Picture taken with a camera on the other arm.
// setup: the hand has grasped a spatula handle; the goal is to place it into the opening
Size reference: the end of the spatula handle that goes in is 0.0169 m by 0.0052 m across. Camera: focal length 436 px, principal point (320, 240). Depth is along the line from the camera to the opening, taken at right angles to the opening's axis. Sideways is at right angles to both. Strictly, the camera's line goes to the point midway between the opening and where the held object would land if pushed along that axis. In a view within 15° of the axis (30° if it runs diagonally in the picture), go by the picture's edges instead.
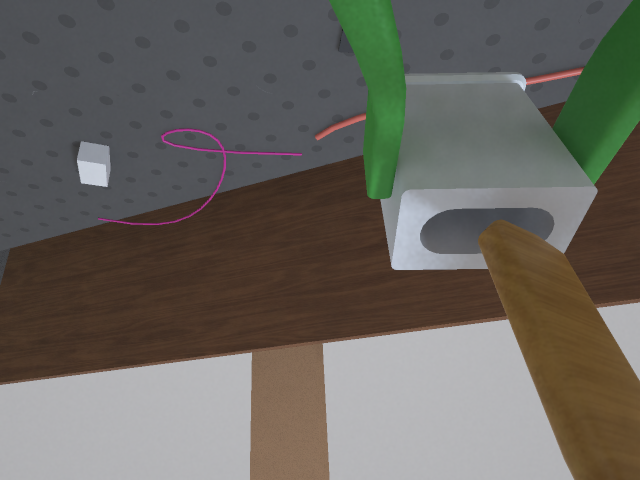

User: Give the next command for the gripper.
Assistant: Swing the spatula handle's rear end 2.1 deg further from the camera, pivoting on its leading end. Turn it 27.8 deg anticlockwise, as seen from its rear end. Move the spatula handle 4.0 mm to the left and 2.6 mm nearer to the camera. Then push it straight in.
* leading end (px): (514, 234)
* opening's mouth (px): (486, 232)
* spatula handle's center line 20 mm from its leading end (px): (563, 331)
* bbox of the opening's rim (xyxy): [420, 207, 554, 254]
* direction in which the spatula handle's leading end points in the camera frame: [0.00, -0.67, 0.74]
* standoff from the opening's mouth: 0.3 mm
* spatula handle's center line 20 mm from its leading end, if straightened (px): (561, 335)
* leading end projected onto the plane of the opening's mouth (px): (513, 232)
